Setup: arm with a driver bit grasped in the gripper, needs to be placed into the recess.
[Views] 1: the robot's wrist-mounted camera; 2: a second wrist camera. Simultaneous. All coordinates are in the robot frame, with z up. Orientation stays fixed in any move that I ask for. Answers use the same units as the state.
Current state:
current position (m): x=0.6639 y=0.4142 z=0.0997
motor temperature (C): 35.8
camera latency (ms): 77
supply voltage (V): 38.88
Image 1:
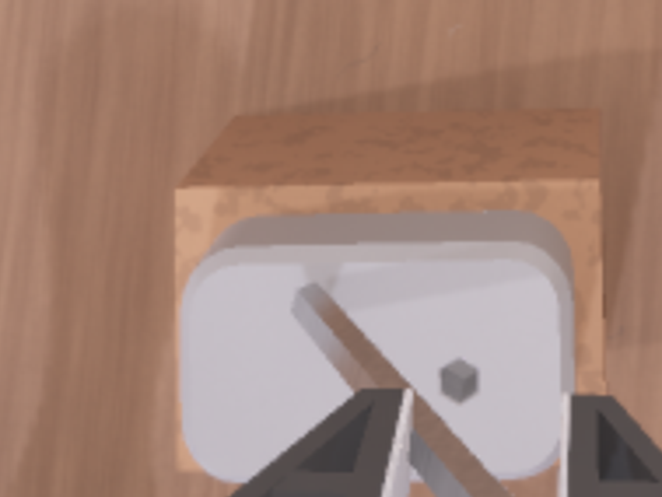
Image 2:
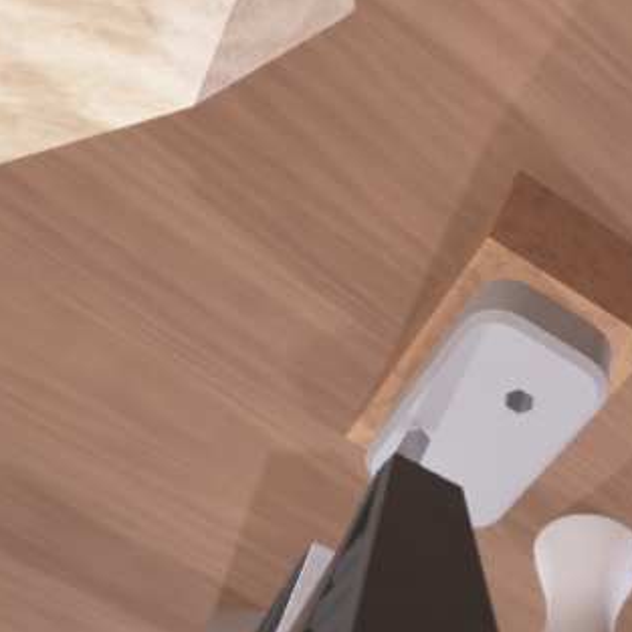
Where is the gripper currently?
x=0.6639 y=0.4142 z=0.0997
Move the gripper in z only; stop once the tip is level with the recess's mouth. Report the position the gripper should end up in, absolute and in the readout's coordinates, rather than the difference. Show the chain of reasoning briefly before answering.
Now at x=0.6639 y=0.4142 z=0.0997
Move by x=0.0000 y=0.0000 z=-0.0010
x: 0.6639 + 0.0000 = 0.6639
y: 0.4142 + 0.0000 = 0.4142
z: 0.0997 - 0.0010 = 0.0987
Answer: x=0.6639 y=0.4142 z=0.0987
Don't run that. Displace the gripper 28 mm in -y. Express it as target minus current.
x=0.0000 y=-0.0280 z=0.0000
